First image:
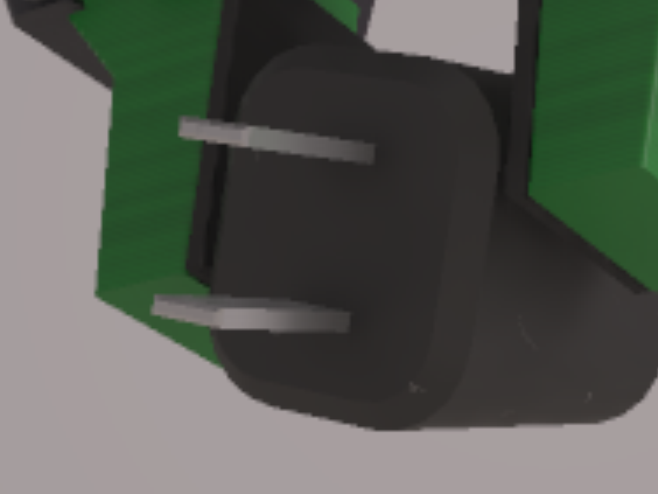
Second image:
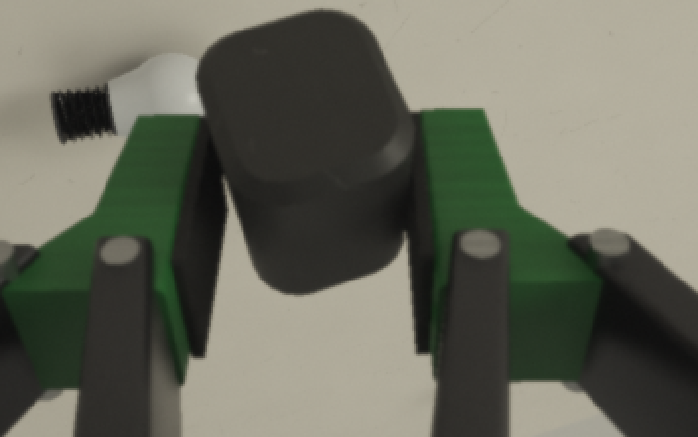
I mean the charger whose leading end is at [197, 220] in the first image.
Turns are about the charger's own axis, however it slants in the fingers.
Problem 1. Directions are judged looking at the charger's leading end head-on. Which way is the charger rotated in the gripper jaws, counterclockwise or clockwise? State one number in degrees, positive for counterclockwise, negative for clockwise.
-19
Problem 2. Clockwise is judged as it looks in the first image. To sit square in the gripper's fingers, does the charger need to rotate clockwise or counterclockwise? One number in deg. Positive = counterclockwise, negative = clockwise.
19
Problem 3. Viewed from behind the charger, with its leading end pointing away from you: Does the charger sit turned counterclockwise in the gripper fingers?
yes
